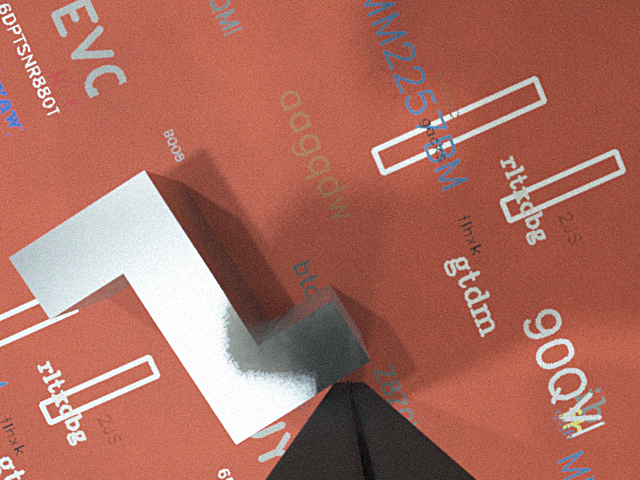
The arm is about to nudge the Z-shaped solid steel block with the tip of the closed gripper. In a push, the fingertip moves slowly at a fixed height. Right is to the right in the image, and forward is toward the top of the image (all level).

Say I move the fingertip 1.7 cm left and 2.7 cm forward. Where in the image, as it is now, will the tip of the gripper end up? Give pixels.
(297, 320)

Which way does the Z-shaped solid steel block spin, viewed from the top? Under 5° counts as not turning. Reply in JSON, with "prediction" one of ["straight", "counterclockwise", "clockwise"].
{"prediction": "counterclockwise"}
